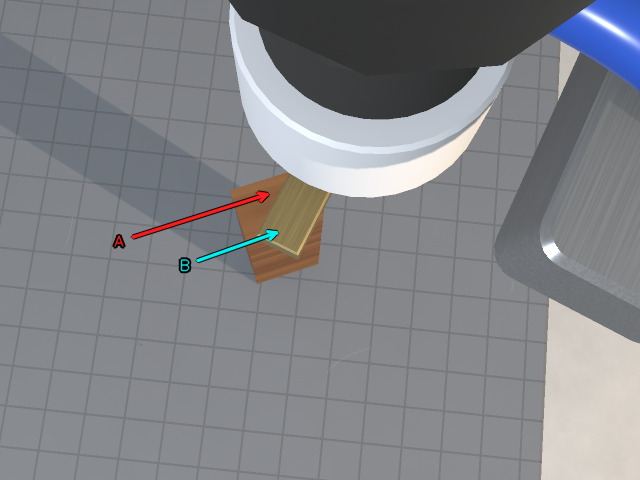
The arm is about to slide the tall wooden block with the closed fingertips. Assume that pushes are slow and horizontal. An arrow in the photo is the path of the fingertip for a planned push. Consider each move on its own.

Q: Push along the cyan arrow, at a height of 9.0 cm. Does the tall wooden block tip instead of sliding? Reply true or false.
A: true

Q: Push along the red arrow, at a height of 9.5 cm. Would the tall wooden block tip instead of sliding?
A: Yes

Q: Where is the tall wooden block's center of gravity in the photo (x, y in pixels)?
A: (279, 231)
